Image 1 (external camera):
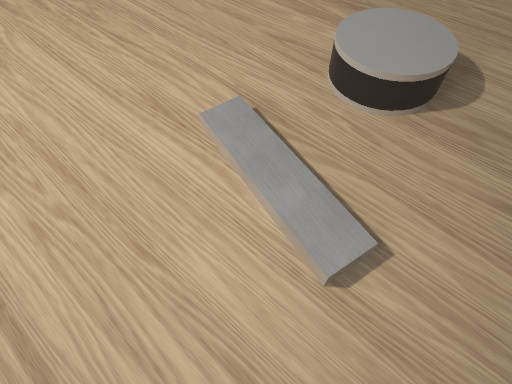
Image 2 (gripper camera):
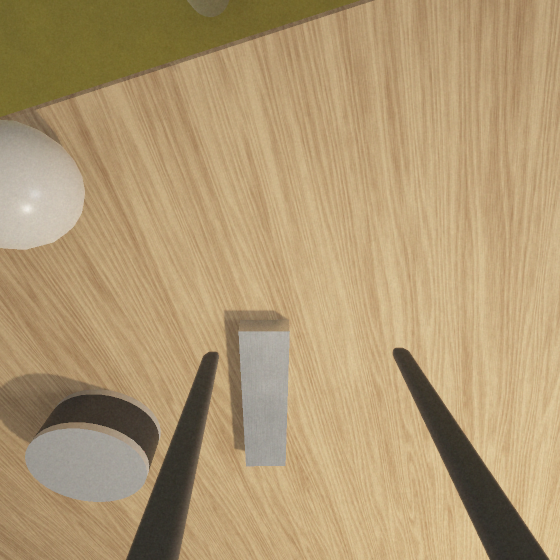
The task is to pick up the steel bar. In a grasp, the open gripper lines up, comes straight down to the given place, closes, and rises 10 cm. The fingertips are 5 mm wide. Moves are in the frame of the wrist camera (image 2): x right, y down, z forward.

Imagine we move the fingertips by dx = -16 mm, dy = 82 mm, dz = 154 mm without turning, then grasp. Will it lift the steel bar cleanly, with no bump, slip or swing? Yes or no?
Yes

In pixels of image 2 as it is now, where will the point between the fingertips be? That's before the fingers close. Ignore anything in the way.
(269, 415)

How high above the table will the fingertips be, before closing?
8 mm

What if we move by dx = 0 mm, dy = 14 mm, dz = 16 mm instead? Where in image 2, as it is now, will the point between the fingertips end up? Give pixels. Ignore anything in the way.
(302, 380)

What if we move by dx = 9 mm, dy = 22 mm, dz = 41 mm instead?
(318, 382)

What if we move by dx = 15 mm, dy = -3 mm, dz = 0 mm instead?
(350, 343)

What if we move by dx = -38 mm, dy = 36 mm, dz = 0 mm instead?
(189, 463)

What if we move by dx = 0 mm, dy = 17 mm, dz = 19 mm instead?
(302, 386)

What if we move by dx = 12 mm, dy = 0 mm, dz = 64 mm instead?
(319, 326)
